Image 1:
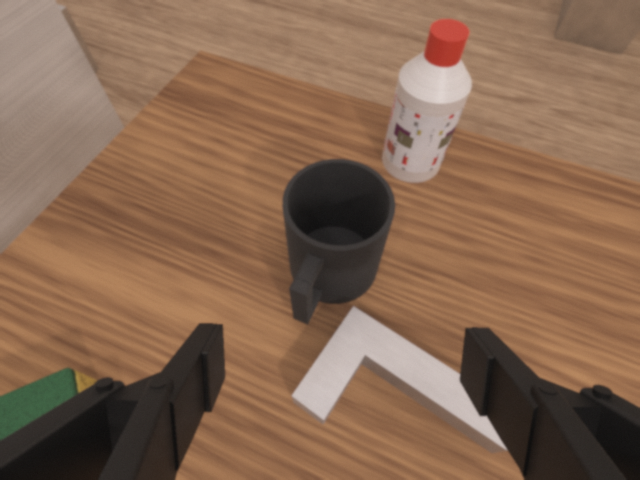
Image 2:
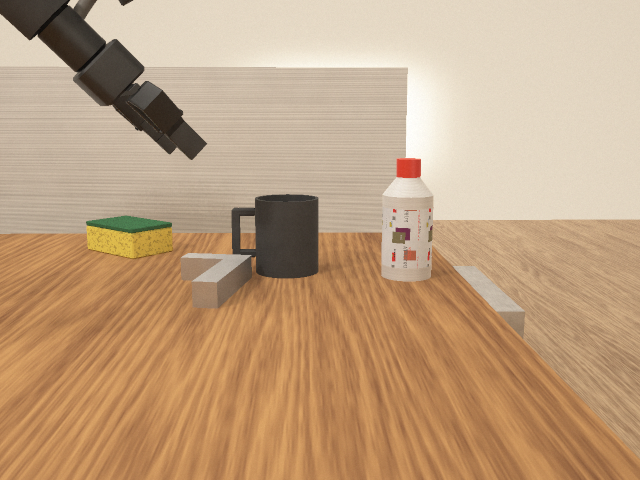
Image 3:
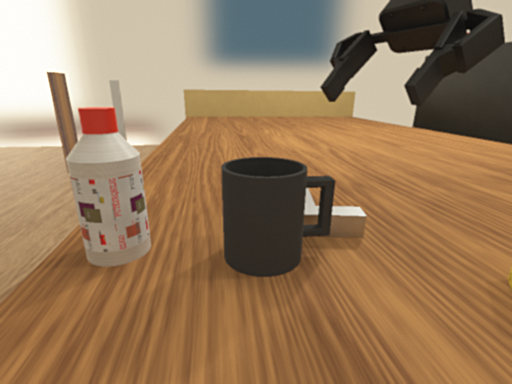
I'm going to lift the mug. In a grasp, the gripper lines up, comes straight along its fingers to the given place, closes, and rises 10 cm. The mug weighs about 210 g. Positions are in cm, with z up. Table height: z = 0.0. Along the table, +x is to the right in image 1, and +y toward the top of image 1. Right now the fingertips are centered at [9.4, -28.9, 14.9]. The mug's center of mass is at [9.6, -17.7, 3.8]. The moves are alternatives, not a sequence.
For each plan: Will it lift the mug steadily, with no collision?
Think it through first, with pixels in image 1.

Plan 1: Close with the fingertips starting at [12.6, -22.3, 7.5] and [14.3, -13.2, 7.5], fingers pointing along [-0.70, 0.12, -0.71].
Open fingertips: [384, 280] and [395, 169]
Their height above the table: 7.5 cm
Way in: clear.
The fingers overlap it by 1.0 cm from their tips.
They meet a corner or a slope.
That's too steep for friction to hold.
Answer: No.

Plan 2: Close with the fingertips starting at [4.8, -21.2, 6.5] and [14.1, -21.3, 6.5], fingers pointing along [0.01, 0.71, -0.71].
Open fingertips: [263, 270] and [401, 272]
Their height above the table: 6.5 cm
Way in: clear.
The fingers overlap it by 2.2 cm from their tips.
Width at the pads: 4.4 cm
Once gripped, the pads press on it head-on.
Weight: about 210 g
Center of mass: [332, 246]
The pads can hold that.
Answer: Yes.

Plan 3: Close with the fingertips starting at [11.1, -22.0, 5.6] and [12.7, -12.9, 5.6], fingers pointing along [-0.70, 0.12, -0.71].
Open fingertips: [356, 287] and [371, 182]
Their height above the table: 5.6 cm
Way in: clear.
The fingers overlap it by 3.5 cm from their tips.
Width at the pads: 6.9 cm
Once gripped, the pads press on it about 20° from head-on.
Weight: about 210 g
Center of mass: [332, 246]
The pads can hold that.
Answer: Yes.

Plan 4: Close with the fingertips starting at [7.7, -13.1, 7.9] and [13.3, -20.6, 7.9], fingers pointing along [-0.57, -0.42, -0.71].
Open fingertips: [308, 165] and [392, 253]
Their height above the table: 7.9 cm
Way in: clear.
The fingers overlap it by 2.6 cm from their tips.
Width at the pads: 7.5 cm
Once gripped, the pads press on it about 5° from head-on.
Weight: about 210 g
Center of mass: [332, 246]
The pads can hold that.
Answer: Yes.
